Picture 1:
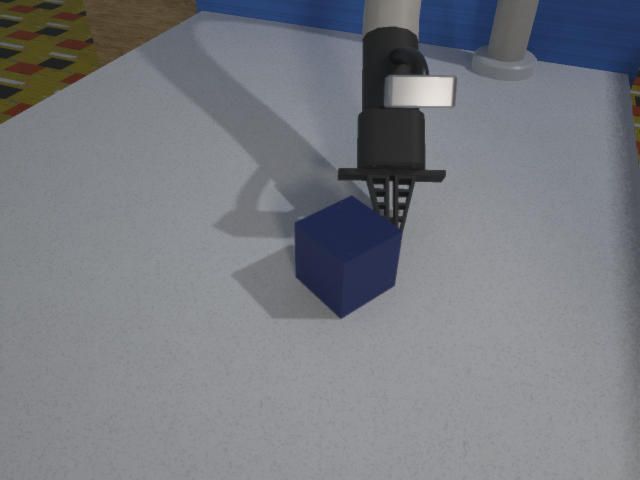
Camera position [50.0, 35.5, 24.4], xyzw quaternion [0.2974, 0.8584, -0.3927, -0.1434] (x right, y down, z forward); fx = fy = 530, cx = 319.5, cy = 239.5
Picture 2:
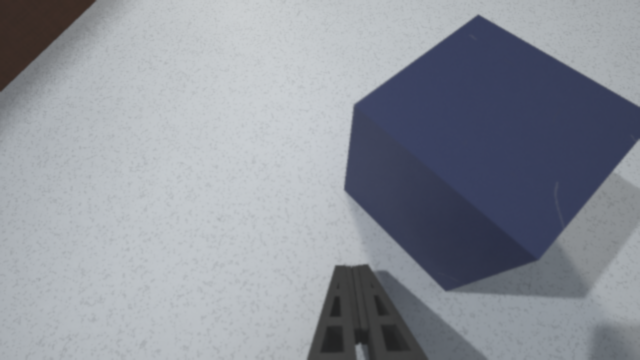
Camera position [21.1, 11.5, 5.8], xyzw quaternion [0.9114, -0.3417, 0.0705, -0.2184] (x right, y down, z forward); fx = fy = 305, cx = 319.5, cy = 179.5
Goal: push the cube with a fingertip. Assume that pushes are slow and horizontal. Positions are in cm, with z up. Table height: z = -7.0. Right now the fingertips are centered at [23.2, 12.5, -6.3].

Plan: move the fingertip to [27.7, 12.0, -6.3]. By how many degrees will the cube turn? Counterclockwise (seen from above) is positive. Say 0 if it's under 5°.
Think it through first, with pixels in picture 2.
The push goes from [351, 272] to [437, 208].
In picture 2, it goes mostly right.
The center of mass is at [460, 162]. Projected to the push's height, it's at [440, 188].
The push's line passes below the center of mass.
Pushing right, below the center of mass, turns it counterclockwise.
Answer: 14

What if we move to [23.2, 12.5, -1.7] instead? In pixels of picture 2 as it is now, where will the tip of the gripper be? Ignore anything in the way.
[364, 240]

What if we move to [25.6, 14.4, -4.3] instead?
[365, 178]

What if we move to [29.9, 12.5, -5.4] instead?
[469, 160]
